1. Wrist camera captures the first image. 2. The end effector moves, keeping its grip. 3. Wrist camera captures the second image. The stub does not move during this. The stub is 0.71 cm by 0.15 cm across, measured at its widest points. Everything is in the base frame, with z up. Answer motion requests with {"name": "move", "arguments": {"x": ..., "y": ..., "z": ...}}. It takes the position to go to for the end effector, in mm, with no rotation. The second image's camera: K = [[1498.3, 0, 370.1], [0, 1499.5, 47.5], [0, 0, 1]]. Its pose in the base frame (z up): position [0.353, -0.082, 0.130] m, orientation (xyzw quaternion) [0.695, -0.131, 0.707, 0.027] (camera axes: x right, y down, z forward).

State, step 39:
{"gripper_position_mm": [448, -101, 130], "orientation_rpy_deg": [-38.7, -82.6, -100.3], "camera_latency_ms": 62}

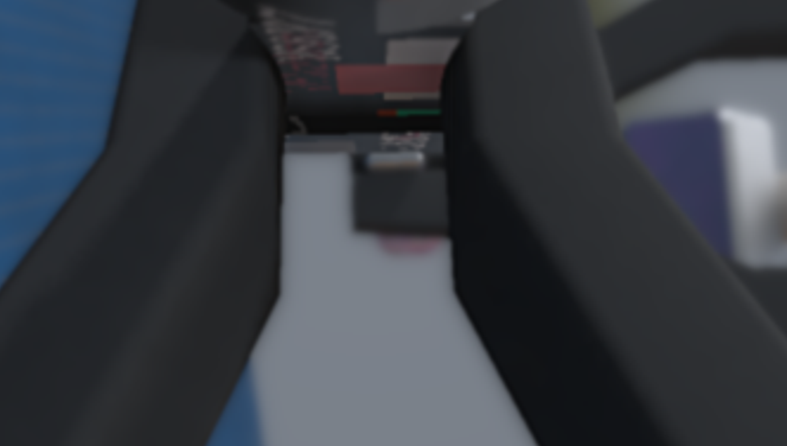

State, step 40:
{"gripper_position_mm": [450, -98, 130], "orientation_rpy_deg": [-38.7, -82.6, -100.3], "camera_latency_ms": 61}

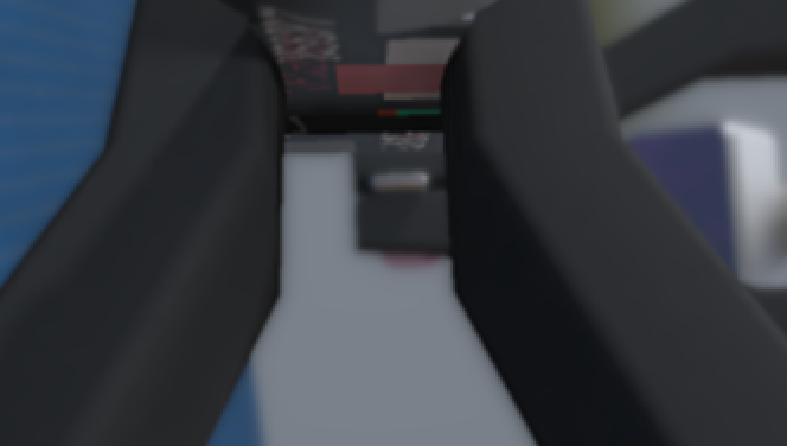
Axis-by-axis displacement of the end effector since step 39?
[2, 3, 0]

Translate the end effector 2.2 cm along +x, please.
{"name": "move", "arguments": {"x": 472, "y": -98, "z": 130}}
